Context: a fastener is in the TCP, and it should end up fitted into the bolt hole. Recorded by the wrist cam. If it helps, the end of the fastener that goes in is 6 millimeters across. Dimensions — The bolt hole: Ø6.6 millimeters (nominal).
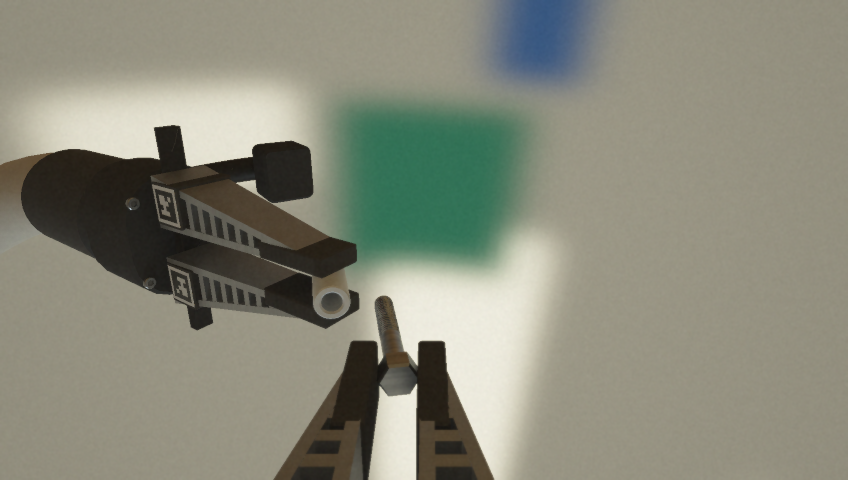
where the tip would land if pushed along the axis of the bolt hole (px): (383, 302)
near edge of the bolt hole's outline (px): (329, 293)
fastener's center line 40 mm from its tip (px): (399, 381)

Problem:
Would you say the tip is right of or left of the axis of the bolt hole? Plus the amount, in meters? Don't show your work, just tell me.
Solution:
right, 0.0155 m

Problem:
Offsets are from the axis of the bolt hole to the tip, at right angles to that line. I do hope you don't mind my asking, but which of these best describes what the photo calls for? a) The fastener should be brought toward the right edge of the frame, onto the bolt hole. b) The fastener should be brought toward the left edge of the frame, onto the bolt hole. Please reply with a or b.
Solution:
b
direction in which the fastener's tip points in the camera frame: [-0.17, -0.36, 0.92]
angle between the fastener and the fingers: 10 deg
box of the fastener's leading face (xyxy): [374, 295, 392, 311]
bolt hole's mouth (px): (331, 303)
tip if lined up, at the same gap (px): (332, 303)

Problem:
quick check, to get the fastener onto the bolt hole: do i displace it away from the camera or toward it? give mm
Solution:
toward the camera, 4.0 mm

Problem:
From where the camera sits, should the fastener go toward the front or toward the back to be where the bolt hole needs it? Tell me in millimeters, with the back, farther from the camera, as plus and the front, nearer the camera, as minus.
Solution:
-4.0 mm
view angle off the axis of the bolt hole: 27 deg
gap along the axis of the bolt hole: 0.0003 m
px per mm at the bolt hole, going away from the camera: 2.9
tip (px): (383, 303)
